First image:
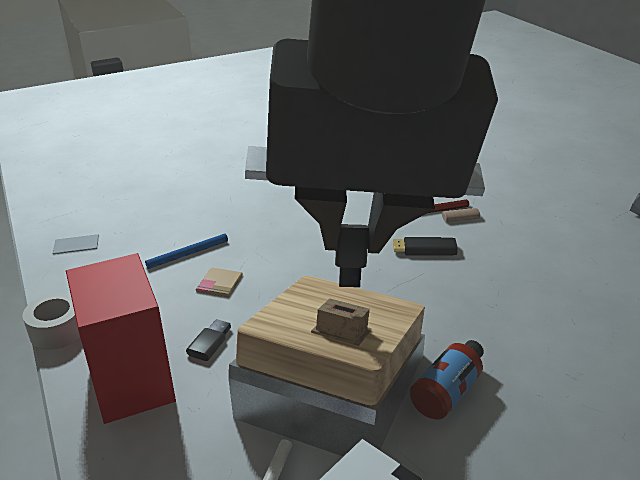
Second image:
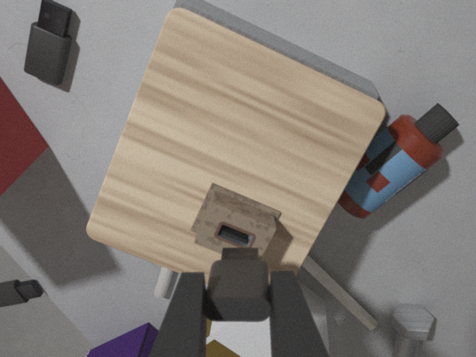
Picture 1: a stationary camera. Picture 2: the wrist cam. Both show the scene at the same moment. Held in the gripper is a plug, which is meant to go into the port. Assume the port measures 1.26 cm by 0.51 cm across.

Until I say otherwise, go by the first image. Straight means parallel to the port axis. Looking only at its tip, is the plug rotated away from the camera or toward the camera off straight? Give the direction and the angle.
Toward the camera, 4°
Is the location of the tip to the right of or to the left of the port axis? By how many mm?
Right, 1.7 mm
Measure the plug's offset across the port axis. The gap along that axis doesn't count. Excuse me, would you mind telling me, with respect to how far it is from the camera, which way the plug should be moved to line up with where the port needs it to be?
Nearer the camera
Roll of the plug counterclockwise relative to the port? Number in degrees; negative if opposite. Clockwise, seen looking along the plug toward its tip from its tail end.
25
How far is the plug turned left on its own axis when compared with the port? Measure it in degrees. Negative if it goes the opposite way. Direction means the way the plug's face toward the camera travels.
-25
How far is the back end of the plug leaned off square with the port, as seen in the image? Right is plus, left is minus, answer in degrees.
-2°
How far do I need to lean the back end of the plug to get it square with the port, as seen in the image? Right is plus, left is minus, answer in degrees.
2°
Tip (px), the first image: (349, 285)
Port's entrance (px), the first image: (343, 309)
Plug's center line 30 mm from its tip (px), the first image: (352, 235)
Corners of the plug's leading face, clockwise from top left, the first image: (338, 284), (359, 284), (360, 287), (339, 286)
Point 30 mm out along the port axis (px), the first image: (349, 260)
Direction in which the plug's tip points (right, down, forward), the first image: [-0.04, 0.96, 0.27]
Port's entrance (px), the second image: (235, 236)
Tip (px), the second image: (240, 253)
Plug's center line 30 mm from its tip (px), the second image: (237, 299)
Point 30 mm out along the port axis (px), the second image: (235, 279)
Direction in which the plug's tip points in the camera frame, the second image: [0.03, -0.26, 0.97]
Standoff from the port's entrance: 14.4 mm
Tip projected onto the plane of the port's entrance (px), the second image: (239, 234)
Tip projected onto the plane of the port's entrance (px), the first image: (346, 308)
